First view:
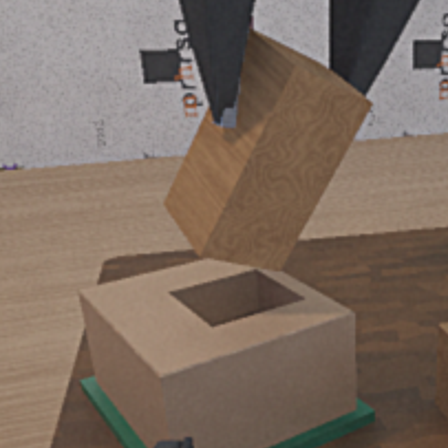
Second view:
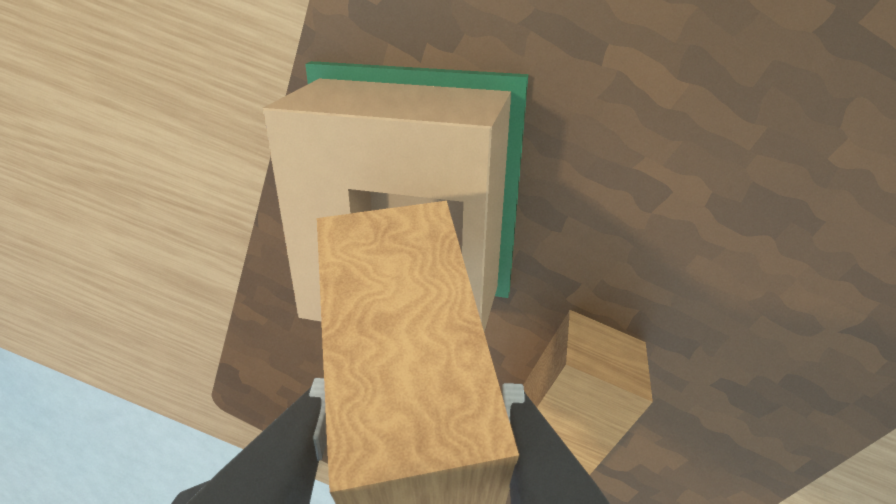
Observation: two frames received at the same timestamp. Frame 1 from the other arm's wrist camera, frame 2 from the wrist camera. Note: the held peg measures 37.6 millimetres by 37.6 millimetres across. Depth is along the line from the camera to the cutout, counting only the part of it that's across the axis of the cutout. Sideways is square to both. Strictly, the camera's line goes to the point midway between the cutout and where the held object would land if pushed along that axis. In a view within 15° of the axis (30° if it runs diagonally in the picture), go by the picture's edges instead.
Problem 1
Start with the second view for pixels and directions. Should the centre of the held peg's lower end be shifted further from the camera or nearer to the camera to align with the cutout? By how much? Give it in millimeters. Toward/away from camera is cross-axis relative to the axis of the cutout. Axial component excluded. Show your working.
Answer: The second view: tip at (388, 252), cutout at (406, 247)
The first view: tip at (221, 238), cutout at (236, 295)
Let g be the gap along the axis, d the offset away from the second view's camera, and s the offset to the right in the second view
s ≈ -4.2 mm
In the second view it looks 4.4 mm out along the axis: 0.57 g + 0.82 d + 0.02 s = 4.4
In the first view it looks 23.3 mm out along the axis: 0.92 g - 0.4 d - 0.03 s = 23.3
Solving: g = 21.2 mm, d = -9.2 mm
Answer: further, 9.2 mm

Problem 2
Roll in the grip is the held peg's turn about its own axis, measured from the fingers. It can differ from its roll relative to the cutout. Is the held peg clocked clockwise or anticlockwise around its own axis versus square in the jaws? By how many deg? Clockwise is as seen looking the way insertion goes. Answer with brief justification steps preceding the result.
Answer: Across its tip, its midline runs from (327, 261) to (446, 243)
Square in the fingers, that would run from (327, 261) to (446, 243)
So it's rolled about 0°
Answer: 0°

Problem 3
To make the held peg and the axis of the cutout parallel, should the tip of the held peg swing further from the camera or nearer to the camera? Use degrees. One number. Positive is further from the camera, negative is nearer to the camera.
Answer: 4

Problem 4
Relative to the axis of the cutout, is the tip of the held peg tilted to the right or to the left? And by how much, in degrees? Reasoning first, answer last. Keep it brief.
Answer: Tip at (388, 252)
50 mm back along its center line: (411, 397)
If it were straight, that would be at (318, 357)
The difference has a component of 102.1 px to the right
At about 4.07 px/mm, that's 102.1 / 4.07 = 25.1 mm
Its tail end leans asin(25.1 / 50) = 30° that way, so its tip points to the left
Answer: left, 30°
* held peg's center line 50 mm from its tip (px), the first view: (278, 127)
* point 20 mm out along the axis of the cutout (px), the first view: (231, 248)
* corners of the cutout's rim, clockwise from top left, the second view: (348, 188), (463, 201), (460, 301), (357, 286)
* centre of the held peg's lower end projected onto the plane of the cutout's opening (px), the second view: (407, 222)
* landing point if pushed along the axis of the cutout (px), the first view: (226, 287)

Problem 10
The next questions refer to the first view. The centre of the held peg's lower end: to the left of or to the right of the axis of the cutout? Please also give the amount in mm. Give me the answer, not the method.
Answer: left, 3.5 mm

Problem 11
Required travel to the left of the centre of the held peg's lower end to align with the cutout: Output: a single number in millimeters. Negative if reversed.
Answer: -3.5

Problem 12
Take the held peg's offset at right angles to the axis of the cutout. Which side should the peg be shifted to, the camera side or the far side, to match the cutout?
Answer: The camera side, 9.7 mm.

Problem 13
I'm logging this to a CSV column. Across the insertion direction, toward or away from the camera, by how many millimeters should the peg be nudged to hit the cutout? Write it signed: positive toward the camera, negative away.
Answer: 9.7
